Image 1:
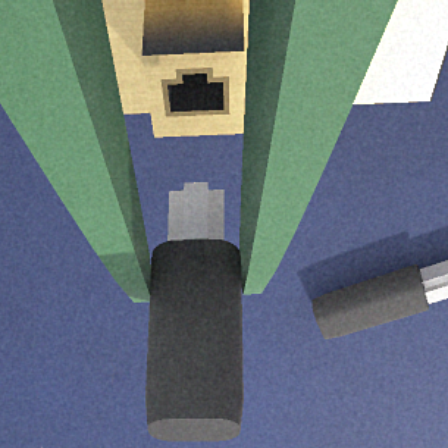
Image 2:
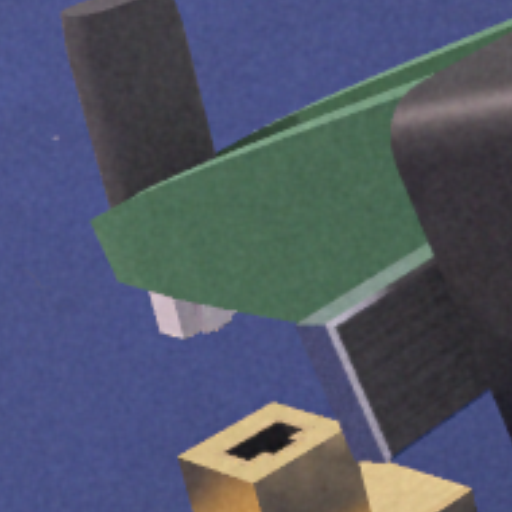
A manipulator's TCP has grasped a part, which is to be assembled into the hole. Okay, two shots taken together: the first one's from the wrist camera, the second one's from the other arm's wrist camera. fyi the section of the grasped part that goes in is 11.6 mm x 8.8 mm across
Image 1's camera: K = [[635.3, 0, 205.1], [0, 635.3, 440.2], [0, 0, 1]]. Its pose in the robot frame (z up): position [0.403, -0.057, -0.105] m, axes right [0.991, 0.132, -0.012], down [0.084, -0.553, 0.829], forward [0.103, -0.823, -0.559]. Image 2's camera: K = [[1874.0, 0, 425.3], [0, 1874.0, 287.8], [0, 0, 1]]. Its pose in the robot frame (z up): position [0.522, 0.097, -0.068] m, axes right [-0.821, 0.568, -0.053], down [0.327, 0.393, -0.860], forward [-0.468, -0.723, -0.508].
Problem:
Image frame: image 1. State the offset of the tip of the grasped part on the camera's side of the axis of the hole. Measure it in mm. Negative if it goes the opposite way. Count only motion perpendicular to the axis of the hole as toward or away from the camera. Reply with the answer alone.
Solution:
-9.5
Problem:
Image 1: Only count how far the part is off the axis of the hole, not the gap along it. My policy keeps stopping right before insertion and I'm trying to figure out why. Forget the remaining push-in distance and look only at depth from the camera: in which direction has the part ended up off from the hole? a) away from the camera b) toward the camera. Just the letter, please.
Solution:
a
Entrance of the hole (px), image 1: x=196, y=97
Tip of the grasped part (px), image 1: x=197, y=200
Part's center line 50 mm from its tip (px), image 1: x=194, y=408
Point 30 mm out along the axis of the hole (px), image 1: x=195, y=207
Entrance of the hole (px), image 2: x=263, y=441
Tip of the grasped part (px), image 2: x=200, y=322
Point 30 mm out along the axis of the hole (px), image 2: x=219, y=272
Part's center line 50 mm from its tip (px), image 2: x=122, y=26
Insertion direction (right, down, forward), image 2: [0.20, 0.91, 0.37]
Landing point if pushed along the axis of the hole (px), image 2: x=229, y=428
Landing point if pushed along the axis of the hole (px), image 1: x=197, y=133
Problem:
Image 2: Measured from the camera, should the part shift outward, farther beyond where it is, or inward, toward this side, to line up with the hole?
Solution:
Inward
